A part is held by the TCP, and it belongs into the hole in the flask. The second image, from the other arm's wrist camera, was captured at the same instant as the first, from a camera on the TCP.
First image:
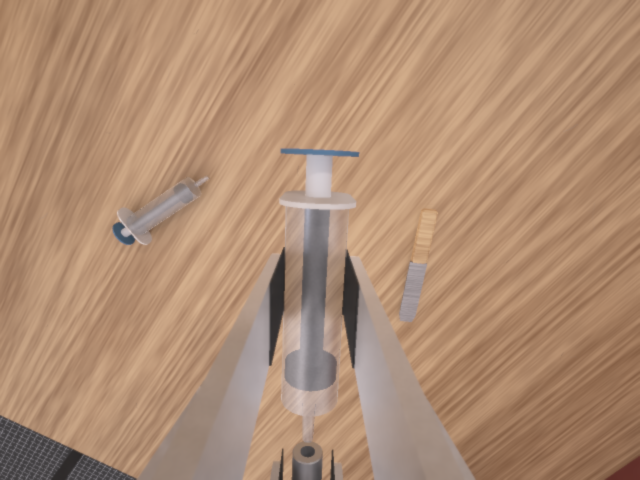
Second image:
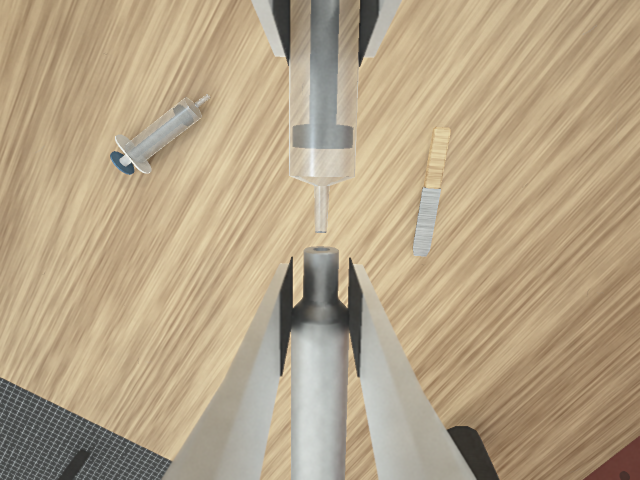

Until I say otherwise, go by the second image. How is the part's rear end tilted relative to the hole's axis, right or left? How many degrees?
0°

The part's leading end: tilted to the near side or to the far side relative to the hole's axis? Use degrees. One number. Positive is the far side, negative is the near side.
0
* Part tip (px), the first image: (307, 438)
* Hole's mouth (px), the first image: (307, 451)
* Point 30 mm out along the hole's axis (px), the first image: (310, 383)
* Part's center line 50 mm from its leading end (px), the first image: (312, 320)
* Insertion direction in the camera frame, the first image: [-0.04, 0.98, 0.21]
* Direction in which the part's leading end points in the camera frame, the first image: [-0.04, 0.98, 0.21]
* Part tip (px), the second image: (320, 232)
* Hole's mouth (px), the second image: (321, 249)
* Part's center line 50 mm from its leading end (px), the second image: (323, 73)
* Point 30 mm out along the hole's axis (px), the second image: (322, 158)
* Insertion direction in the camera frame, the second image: [-0.01, 0.98, 0.18]
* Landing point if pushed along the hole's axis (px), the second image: (320, 249)
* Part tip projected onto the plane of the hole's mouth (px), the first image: (307, 451)
